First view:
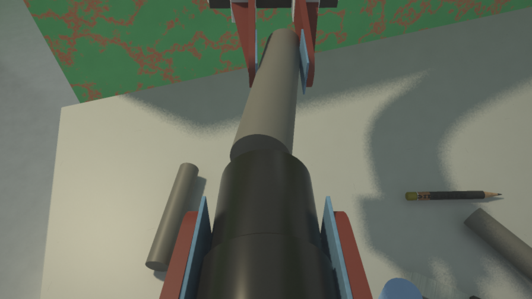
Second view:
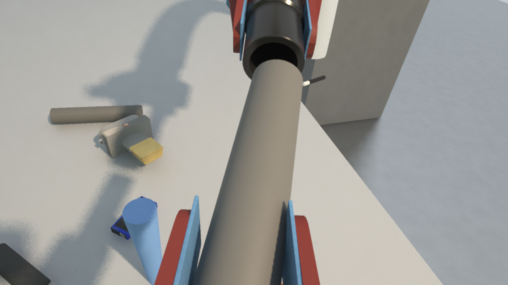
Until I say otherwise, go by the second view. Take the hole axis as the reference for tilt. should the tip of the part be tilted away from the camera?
no
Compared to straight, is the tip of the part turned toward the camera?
No
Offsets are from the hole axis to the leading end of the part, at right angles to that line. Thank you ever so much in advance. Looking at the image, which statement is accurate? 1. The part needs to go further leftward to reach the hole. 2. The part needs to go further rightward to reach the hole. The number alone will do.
1
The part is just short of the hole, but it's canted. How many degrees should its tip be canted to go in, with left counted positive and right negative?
+6°
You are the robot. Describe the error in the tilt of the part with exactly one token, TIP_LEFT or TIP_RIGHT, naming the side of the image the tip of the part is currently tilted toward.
TIP_RIGHT
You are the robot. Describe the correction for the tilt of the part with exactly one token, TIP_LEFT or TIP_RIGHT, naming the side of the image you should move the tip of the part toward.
TIP_LEFT
